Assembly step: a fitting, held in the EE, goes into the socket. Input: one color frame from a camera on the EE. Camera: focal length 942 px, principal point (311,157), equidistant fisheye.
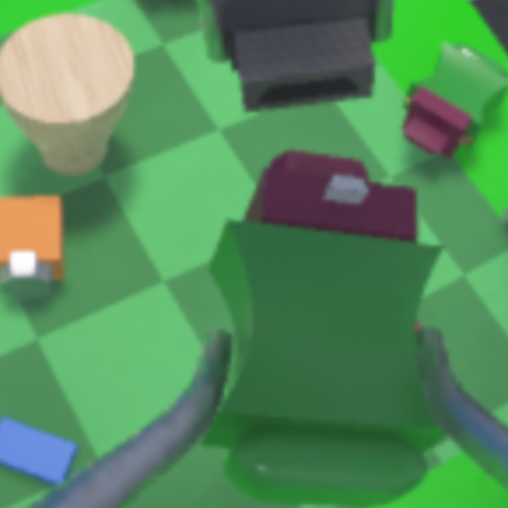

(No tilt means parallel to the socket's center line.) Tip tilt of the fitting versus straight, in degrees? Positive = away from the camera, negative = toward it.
+4.5°

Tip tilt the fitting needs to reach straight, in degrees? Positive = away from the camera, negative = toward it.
-4.5°

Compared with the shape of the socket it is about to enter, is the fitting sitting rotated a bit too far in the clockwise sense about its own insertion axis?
Yes

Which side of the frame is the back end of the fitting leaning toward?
Left

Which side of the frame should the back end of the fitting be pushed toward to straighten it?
Right

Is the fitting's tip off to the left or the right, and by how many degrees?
The right, 7.7°

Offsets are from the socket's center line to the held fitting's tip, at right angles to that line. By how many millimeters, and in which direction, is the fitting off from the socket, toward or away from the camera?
4.4 mm toward the camera
